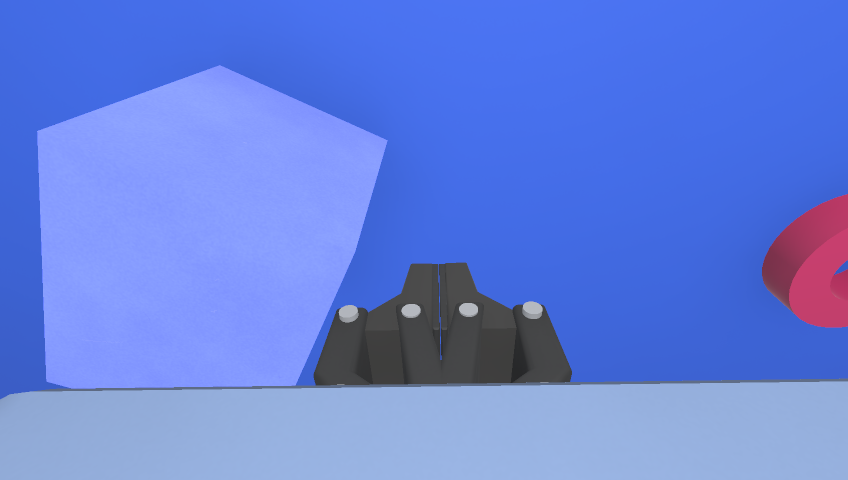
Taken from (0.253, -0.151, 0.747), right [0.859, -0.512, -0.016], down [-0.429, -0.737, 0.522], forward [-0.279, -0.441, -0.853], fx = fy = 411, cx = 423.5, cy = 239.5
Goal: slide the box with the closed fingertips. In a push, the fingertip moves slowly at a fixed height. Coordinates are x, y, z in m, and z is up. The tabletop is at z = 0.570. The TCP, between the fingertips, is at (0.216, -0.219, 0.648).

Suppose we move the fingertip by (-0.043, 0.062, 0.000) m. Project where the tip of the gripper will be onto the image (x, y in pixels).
(185, 195)

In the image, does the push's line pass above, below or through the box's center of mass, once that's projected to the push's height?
Above it

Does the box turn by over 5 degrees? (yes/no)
yes
